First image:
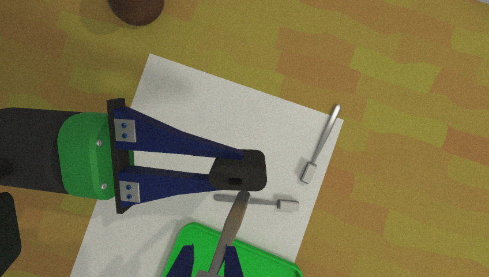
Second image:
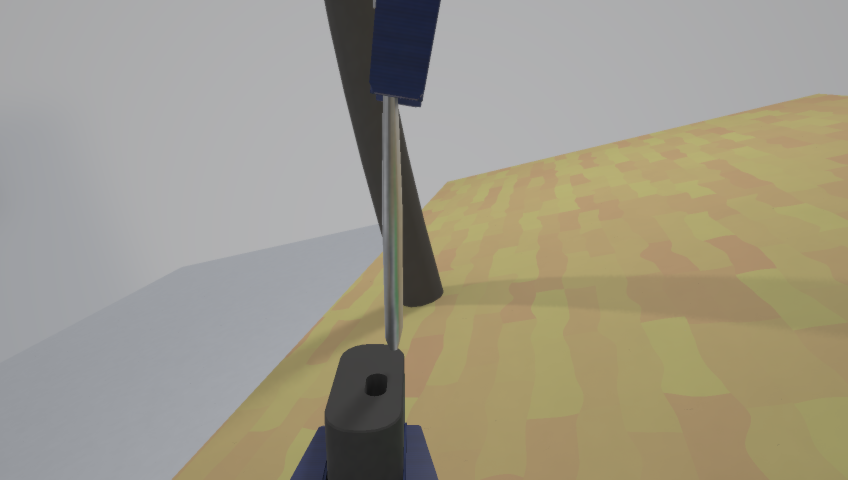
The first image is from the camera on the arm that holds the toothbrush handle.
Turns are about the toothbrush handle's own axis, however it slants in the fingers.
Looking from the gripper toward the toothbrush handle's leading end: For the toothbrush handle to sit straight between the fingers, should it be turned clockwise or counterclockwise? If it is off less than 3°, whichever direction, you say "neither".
Counterclockwise
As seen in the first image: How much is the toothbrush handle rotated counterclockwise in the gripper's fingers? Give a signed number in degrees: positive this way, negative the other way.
-8
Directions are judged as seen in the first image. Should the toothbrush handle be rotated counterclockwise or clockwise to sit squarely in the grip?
Counterclockwise
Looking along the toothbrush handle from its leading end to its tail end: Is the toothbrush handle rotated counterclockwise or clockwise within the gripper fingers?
Counterclockwise
